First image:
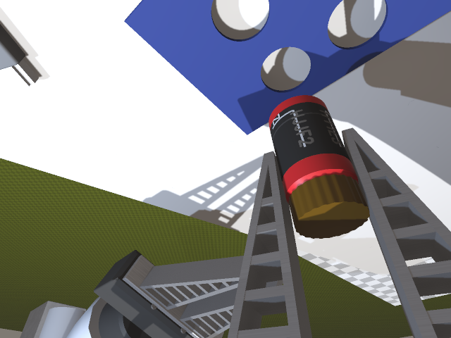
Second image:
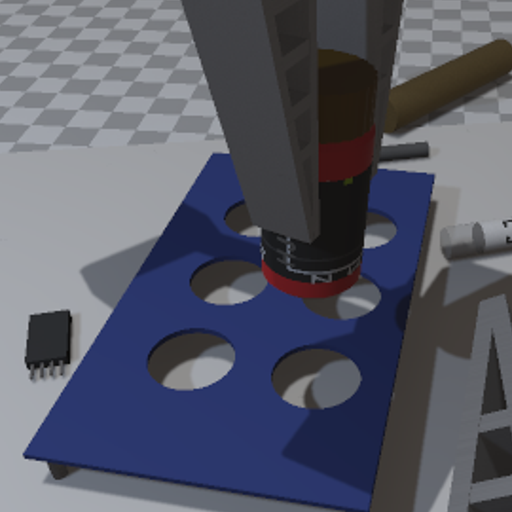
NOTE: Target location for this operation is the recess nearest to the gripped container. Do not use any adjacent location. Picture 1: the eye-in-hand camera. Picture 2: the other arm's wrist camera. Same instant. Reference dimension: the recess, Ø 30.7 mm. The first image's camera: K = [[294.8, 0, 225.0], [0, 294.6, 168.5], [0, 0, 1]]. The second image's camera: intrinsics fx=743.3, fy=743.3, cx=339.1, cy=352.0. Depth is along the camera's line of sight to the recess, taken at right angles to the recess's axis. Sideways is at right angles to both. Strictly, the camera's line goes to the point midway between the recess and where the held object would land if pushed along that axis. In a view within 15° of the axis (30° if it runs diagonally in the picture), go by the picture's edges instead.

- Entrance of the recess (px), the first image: [285, 71]
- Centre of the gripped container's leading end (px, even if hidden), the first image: [296, 116]
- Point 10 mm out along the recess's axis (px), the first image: [288, 80]
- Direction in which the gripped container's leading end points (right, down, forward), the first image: [-0.06, -0.77, 0.64]
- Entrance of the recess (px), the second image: [316, 375]
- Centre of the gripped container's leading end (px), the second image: [311, 272]
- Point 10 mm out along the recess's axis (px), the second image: [315, 353]
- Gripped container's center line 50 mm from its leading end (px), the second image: [318, 113]
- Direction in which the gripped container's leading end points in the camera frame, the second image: [-0.07, 0.73, 0.68]
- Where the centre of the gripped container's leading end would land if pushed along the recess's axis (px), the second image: [314, 374]
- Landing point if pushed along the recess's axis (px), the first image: [285, 70]
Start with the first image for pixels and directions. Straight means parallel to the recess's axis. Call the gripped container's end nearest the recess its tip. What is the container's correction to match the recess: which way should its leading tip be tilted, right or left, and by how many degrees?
Right, 3 degrees
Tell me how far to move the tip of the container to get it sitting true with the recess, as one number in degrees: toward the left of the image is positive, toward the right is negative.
-3°
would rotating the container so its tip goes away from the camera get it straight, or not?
yes
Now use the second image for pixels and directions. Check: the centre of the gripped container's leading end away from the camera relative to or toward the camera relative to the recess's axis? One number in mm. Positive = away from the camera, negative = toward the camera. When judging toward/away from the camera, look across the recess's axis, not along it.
0
